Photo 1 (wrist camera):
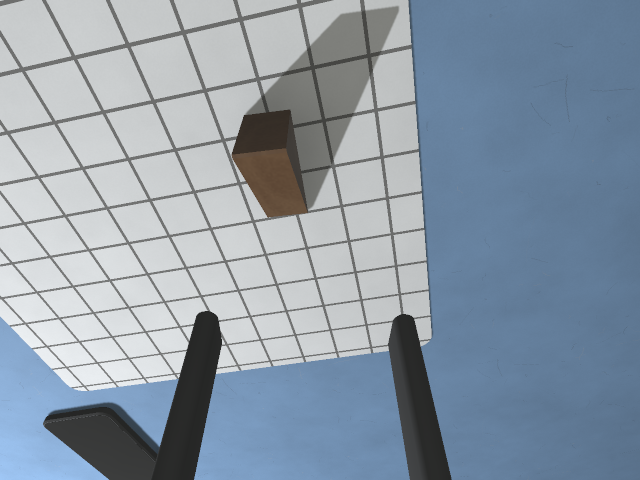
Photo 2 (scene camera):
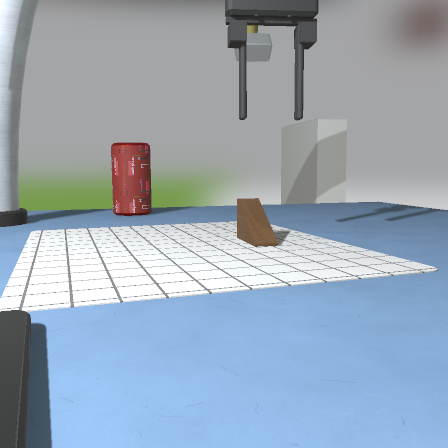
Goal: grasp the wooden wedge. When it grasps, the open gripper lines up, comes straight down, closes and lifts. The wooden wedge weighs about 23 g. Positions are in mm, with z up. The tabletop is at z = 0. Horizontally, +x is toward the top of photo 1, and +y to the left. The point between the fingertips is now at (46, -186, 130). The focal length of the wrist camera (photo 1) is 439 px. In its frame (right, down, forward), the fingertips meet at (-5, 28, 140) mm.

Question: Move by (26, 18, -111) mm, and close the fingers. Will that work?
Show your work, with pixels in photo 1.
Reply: Open fingertips: (213, 111) and (326, 114)
Their height above the table: 19 mm
Way in: clear.
The fingers overlap it by 25 mm from their tips.
They meet a corner or a slope.
That's too steep for friction to hold.
Answer: No

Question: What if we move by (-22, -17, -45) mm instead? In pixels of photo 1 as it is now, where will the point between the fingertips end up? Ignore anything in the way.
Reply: (347, 280)
